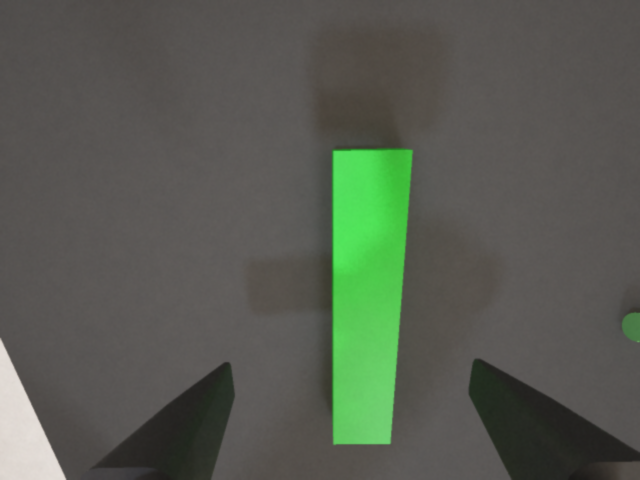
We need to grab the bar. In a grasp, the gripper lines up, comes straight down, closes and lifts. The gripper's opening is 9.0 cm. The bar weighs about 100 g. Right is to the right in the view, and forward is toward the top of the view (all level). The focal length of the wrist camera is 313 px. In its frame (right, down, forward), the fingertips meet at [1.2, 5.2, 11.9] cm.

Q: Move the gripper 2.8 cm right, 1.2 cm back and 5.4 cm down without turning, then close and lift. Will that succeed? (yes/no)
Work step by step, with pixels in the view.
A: Open fingertips: [311, 325] and [473, 322]
Their height above the table: 1.2 cm
Way in: clear.
The fingers overlap it by 0.6 cm from their tips.
Width at the pads: 3.5 cm
Once gripped, the pads press on it head-on.
Weight: about 100 g
Center of mass: [364, 312], 0.6 cm horizontally from the middle of where it's gripped
The pads can hold that.
Answer: yes
